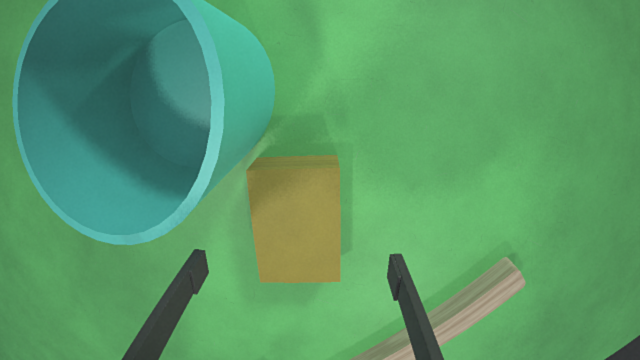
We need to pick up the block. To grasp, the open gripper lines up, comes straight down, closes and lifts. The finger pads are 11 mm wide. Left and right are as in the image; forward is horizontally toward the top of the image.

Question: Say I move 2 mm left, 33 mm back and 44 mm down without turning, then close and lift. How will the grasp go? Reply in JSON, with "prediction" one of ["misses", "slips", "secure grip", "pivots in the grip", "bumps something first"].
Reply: {"prediction": "secure grip"}

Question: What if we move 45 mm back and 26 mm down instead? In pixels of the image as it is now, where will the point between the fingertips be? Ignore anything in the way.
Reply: [302, 308]

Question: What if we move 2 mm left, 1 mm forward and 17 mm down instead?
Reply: [292, 242]

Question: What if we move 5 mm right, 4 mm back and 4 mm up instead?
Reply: [308, 280]
